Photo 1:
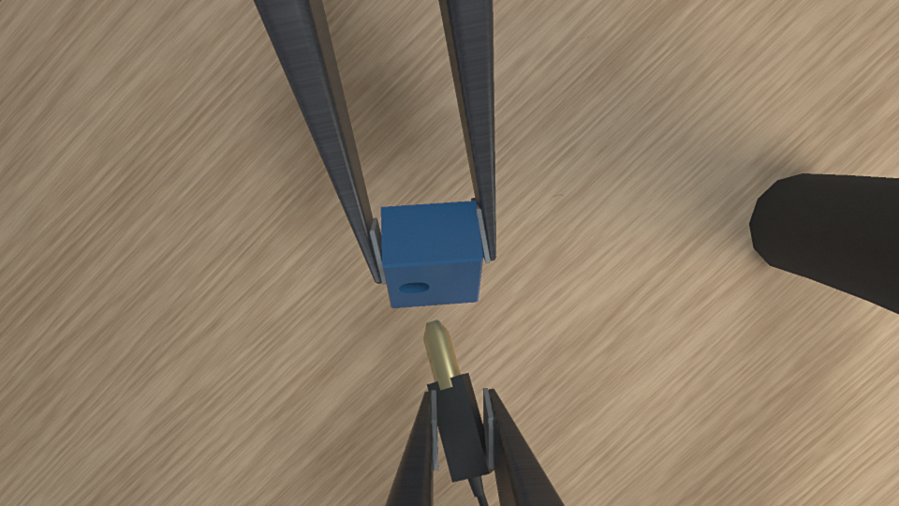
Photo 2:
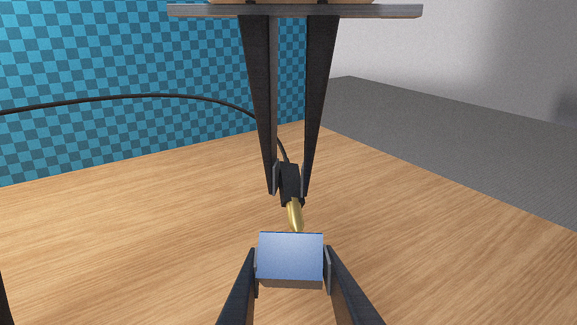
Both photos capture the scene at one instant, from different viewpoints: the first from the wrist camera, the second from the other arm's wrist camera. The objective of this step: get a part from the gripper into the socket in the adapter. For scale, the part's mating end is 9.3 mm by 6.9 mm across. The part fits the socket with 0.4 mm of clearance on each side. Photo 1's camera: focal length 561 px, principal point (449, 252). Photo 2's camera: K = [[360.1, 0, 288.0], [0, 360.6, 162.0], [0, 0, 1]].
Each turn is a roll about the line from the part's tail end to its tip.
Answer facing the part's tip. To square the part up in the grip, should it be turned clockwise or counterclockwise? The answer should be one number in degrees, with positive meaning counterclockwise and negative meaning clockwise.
23.8
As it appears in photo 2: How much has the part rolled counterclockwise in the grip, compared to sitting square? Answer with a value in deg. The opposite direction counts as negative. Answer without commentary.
-23.8
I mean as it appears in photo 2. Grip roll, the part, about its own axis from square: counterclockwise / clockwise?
Clockwise
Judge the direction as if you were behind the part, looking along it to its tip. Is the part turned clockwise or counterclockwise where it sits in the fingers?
Counterclockwise
